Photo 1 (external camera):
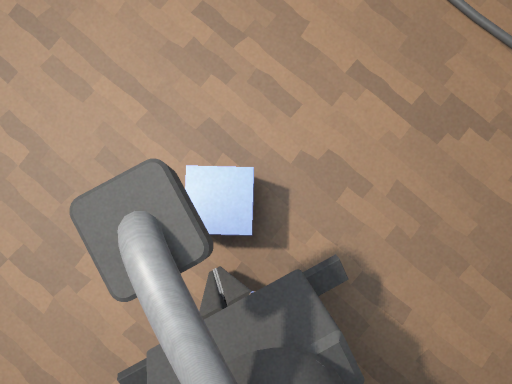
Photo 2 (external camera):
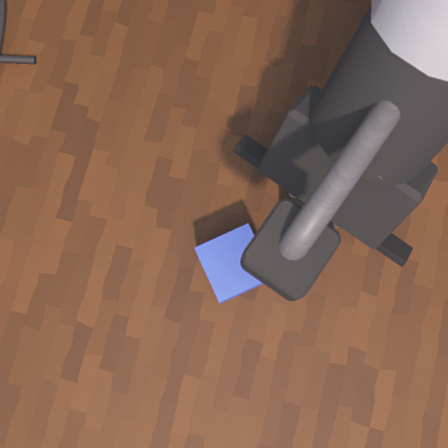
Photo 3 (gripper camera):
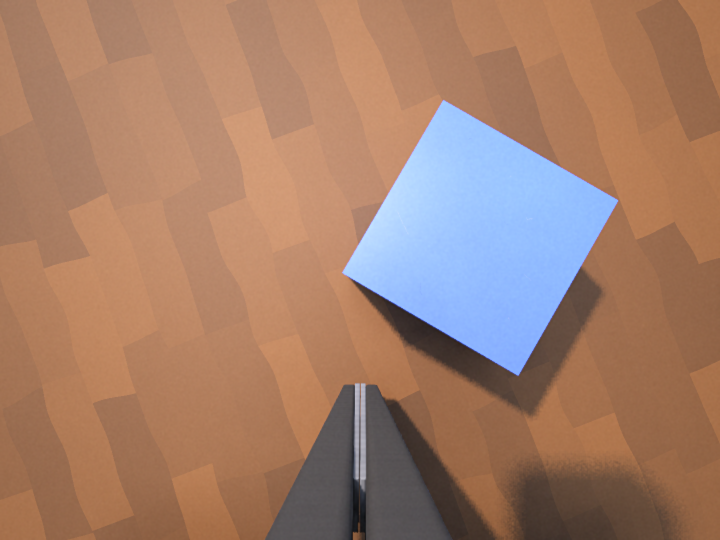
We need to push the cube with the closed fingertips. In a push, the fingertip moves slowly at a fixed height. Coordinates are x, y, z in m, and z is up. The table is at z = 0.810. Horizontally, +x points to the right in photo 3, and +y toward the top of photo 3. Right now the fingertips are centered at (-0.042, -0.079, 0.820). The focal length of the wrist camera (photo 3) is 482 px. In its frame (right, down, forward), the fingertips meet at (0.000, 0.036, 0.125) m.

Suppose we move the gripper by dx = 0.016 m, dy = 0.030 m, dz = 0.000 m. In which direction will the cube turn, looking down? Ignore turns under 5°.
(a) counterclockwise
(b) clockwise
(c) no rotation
c
